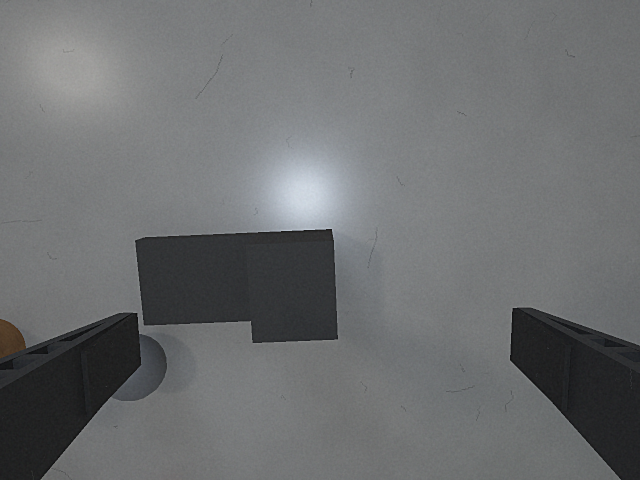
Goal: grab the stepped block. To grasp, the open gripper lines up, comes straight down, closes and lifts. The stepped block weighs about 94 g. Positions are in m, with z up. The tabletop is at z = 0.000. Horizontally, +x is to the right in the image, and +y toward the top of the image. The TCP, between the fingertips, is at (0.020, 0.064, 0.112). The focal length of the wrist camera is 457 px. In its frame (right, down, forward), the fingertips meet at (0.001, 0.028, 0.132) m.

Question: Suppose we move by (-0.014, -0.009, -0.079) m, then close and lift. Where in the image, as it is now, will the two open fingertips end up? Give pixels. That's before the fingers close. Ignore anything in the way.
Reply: (177, 297) and (409, 294)

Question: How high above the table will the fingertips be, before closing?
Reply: 0.033 m

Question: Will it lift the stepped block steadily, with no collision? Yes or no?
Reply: Yes

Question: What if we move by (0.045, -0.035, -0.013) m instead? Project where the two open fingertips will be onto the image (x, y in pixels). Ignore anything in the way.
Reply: (298, 427) and (627, 423)

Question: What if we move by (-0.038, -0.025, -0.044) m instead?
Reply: (92, 358) and (364, 355)

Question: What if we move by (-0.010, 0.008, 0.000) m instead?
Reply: (102, 313) and (475, 308)

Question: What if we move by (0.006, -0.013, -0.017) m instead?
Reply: (181, 358) and (507, 354)
